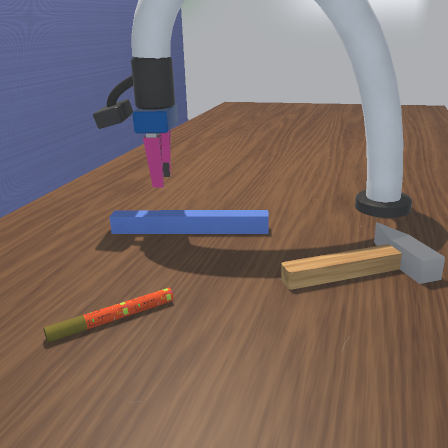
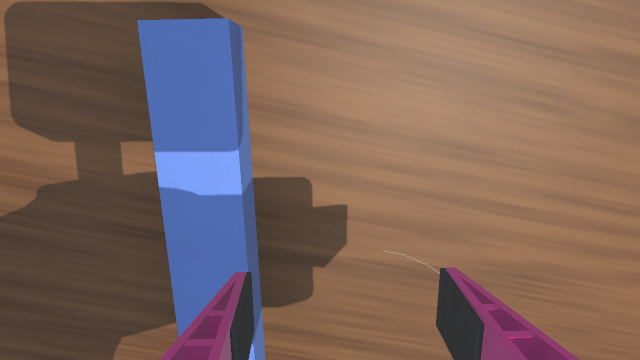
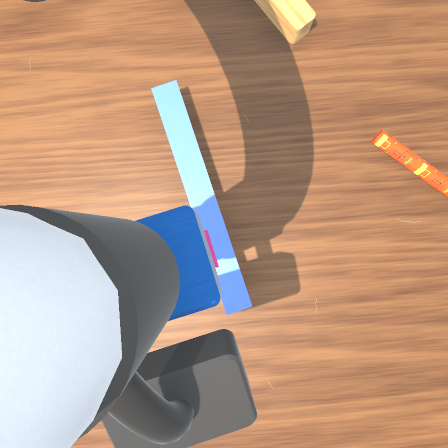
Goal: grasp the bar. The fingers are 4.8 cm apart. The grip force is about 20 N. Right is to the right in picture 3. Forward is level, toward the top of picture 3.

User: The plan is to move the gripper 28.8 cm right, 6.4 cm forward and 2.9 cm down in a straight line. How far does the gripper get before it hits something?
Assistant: All the way
